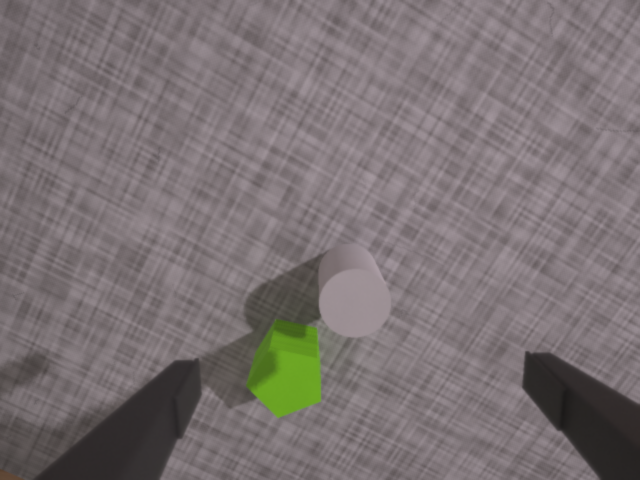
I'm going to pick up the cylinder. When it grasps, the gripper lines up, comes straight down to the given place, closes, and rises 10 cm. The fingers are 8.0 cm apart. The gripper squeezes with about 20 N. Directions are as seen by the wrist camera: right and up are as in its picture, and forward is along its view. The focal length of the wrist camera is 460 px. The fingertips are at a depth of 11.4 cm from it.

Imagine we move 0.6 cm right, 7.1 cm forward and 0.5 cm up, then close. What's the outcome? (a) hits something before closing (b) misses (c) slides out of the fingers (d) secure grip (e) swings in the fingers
b

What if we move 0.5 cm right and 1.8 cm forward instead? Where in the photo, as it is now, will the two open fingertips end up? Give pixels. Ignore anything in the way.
[232, 358] and [512, 352]

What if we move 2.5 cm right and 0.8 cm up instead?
[299, 345] and [621, 338]
